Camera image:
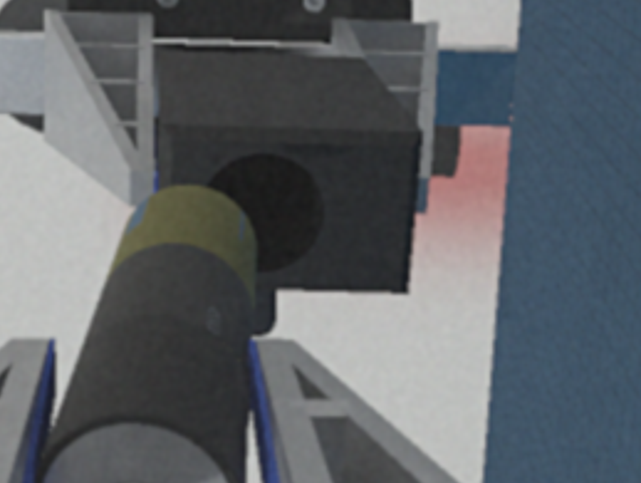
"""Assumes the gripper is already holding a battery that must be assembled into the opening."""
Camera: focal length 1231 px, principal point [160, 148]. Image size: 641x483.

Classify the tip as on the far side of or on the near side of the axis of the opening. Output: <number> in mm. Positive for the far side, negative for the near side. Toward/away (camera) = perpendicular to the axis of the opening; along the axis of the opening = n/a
-4.2
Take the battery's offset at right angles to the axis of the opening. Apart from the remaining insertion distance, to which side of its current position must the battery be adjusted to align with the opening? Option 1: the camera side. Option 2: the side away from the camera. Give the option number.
2
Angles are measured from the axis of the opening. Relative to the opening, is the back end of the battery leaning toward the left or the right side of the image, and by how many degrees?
Toward the left side, 5 degrees
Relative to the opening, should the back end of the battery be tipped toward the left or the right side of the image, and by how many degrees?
Toward the right side, 5 degrees
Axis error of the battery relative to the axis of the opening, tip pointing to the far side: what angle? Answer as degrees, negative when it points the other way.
1
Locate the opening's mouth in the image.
[261, 213]
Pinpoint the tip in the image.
[188, 249]
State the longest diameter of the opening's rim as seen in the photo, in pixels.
125 px
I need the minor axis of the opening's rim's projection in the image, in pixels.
118 px
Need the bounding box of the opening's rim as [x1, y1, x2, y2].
[199, 153, 324, 272]
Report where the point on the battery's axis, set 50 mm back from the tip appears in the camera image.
[153, 427]
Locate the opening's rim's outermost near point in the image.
[252, 154]
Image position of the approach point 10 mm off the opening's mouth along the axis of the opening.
[267, 235]
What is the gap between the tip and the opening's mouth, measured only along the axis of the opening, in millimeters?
21.8 mm
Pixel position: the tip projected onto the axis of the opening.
[275, 264]
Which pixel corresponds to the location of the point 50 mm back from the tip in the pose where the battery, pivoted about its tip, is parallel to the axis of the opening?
[201, 429]
